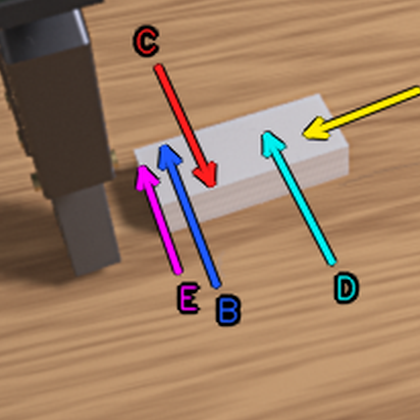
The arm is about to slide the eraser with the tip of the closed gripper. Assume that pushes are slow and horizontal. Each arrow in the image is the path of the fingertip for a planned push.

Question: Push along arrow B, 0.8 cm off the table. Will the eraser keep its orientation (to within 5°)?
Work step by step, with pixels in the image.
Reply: The push goes from (216, 285) to (164, 148).
In the image, it goes mostly up.
The center of mass is at (242, 162).
The push's line passes left of the center of mass.
Pushing up, left of the center of mass, turns it clockwise.
Answer: No.
